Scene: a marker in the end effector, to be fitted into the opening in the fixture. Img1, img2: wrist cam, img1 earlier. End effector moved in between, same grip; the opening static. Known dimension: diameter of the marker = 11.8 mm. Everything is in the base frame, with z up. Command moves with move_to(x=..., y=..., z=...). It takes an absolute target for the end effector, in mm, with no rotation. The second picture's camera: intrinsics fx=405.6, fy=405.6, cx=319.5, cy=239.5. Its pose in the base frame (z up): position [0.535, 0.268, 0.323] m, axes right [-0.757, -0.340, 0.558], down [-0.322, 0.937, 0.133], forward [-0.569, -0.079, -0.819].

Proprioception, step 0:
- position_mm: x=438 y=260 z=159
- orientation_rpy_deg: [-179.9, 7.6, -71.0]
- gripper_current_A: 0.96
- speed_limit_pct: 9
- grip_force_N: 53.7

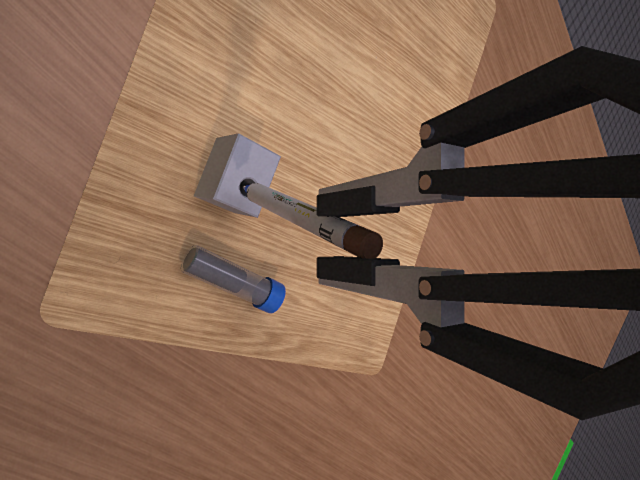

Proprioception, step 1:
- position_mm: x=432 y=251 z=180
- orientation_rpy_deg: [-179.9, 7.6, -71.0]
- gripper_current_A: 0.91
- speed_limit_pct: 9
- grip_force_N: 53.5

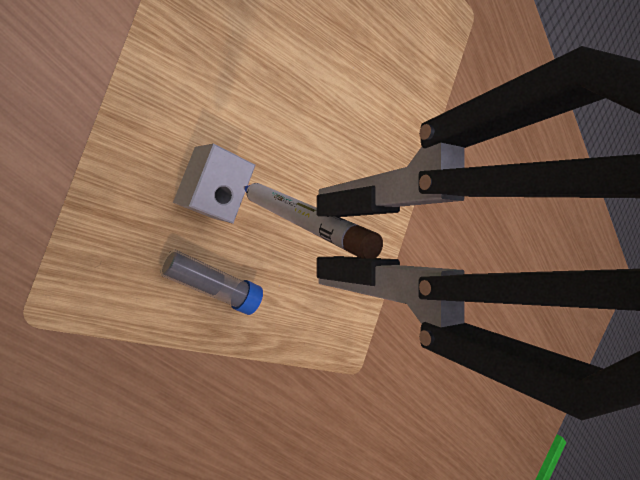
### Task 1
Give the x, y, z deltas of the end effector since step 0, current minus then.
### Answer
x=-6 y=-9 z=21
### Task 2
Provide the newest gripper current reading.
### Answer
0.91 A
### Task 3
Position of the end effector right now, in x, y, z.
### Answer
x=432 y=251 z=180
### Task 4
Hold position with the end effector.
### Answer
move_to(x=432, y=251, z=180)
